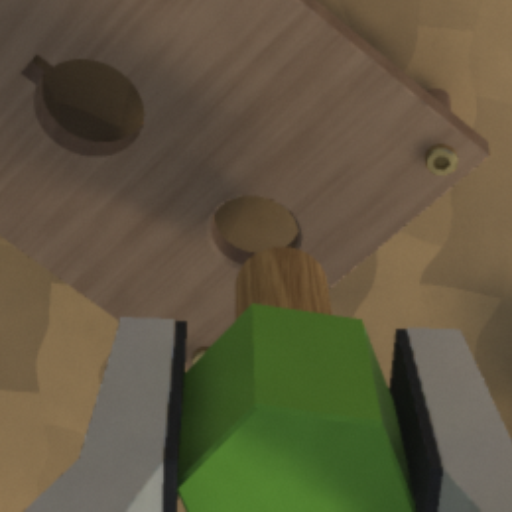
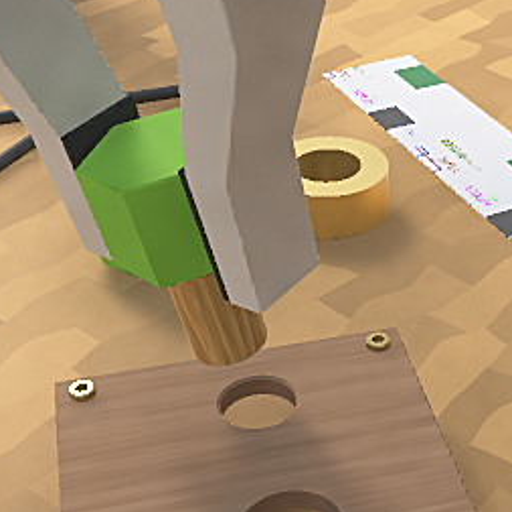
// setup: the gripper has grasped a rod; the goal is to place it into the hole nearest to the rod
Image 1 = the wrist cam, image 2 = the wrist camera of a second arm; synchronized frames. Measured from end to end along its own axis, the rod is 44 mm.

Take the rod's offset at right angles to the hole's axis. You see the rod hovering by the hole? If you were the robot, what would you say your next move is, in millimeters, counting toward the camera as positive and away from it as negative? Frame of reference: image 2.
+4.3 mm
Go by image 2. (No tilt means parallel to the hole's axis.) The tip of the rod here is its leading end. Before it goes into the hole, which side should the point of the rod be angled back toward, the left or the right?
It should be angled back toward the left.
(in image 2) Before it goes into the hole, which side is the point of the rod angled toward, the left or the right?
It's angled toward the right.
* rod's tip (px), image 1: (281, 287)
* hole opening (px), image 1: (254, 234)
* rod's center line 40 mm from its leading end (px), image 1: (295, 476)
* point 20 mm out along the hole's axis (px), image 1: (238, 316)
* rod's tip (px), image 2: (230, 341)
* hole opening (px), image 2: (258, 401)
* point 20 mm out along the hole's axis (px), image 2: (249, 321)
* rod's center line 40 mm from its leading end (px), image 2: (166, 166)
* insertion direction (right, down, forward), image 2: [-0.03, 0.79, 0.61]
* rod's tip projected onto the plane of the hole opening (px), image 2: (236, 390)
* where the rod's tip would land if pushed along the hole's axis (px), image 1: (288, 238)
